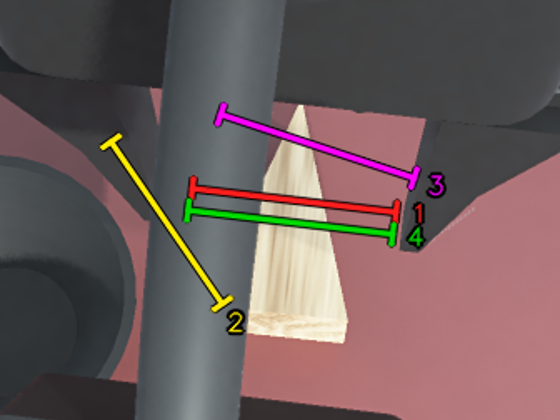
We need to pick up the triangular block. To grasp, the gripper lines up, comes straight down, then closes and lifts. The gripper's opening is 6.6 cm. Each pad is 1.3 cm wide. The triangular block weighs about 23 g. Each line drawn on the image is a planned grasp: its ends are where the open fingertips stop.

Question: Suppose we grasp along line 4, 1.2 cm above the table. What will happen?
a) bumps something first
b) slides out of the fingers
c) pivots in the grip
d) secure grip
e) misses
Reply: d
